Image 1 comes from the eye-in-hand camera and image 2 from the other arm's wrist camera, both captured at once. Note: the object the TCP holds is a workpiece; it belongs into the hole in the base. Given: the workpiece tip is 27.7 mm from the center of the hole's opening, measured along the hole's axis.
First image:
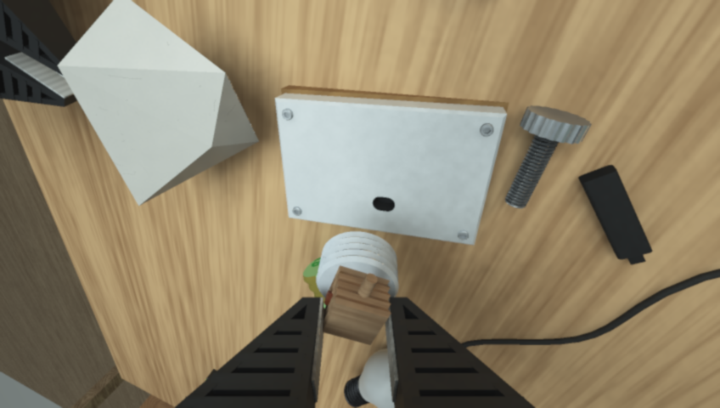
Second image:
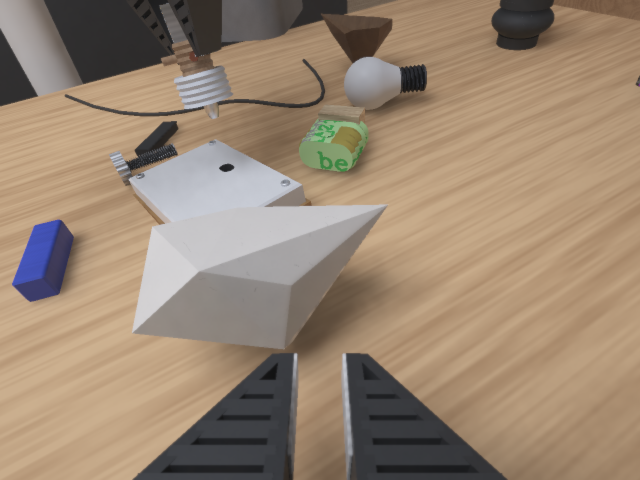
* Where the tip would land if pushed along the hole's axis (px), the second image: (232, 168)
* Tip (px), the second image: (214, 117)

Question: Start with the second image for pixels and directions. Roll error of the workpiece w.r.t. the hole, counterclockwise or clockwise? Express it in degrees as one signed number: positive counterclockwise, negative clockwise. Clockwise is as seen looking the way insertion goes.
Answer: -19.1
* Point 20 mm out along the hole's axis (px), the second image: (214, 131)
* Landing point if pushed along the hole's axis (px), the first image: (375, 205)

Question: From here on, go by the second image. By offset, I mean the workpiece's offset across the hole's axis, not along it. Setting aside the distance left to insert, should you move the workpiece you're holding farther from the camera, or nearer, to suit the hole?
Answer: Farther
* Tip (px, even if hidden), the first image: (360, 244)
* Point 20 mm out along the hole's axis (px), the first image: (374, 230)
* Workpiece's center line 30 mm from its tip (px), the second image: (189, 48)
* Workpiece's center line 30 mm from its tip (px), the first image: (354, 315)
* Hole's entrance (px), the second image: (226, 167)

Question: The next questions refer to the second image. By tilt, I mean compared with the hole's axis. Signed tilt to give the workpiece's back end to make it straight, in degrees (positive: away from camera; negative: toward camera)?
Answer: -10.4°

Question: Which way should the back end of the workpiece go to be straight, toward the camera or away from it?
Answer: Toward the camera, by 10.4°.
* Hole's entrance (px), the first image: (383, 204)

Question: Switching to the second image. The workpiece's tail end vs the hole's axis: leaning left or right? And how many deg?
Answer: Left, 1.3°

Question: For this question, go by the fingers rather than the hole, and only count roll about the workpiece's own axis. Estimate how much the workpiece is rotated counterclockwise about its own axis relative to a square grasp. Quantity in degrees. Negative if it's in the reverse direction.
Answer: -19.2
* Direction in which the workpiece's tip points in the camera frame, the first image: [0.07, -0.54, 0.84]

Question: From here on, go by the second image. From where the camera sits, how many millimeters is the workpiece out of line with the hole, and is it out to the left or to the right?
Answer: 2.5 mm, to the right
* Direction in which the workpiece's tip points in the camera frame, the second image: [0.23, 0.84, 0.49]

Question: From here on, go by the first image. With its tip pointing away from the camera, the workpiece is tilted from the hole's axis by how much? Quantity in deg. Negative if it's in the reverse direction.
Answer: -0.1

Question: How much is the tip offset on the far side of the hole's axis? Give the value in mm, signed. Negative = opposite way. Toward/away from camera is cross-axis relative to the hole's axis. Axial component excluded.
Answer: 2.1

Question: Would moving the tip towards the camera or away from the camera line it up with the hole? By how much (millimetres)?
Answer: Towards, 2.1 mm
